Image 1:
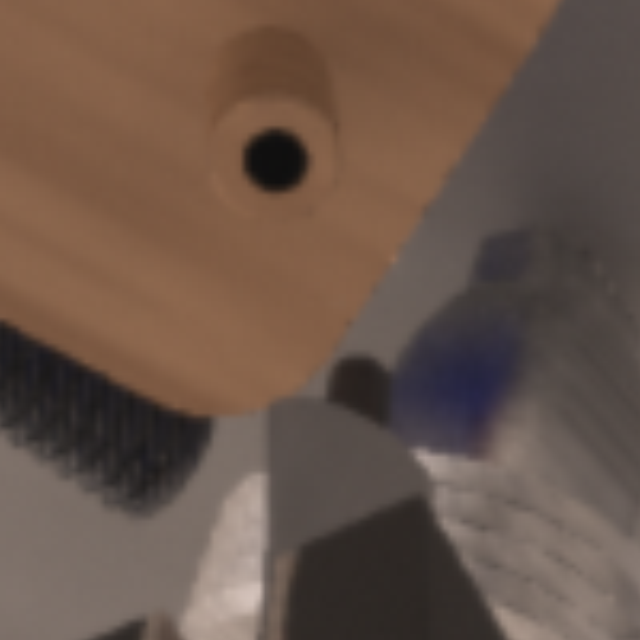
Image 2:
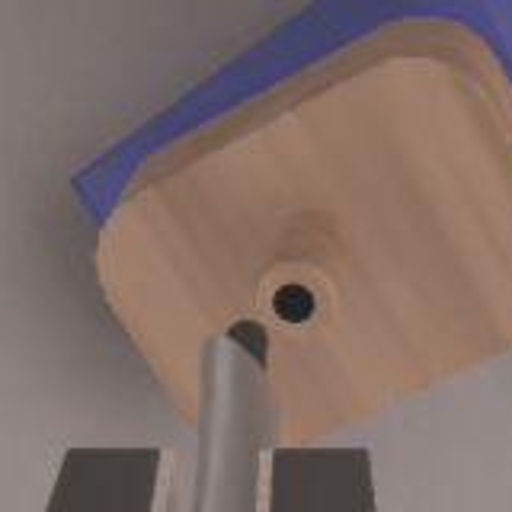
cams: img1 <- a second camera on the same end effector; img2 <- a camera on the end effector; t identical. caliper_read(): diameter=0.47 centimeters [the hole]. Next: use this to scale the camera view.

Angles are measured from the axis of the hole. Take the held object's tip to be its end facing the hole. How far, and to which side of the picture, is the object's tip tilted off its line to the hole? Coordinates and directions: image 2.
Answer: 6° to the left
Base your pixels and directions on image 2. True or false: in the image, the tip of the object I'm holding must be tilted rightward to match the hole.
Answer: True
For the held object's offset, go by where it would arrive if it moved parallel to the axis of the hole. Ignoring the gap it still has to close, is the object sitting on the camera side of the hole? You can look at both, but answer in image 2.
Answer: Yes
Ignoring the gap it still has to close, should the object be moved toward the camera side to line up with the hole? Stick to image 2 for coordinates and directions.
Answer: No
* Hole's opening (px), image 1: (275, 161)
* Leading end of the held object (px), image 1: (359, 382)
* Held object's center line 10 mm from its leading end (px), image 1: (351, 455)
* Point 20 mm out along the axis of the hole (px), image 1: (285, 269)
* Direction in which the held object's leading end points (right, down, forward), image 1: [0.00, -0.57, 0.82]
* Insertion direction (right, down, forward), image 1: [-0.10, -0.55, 0.83]
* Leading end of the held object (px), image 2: (247, 338)
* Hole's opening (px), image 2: (293, 303)
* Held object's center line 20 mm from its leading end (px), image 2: (236, 440)
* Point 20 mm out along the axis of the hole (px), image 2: (268, 384)
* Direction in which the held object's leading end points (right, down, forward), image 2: [0.00, -0.57, 0.82]
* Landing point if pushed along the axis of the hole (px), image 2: (281, 241)
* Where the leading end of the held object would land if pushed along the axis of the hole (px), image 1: (339, 238)
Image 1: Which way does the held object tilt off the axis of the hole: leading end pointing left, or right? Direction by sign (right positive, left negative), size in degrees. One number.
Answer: 6
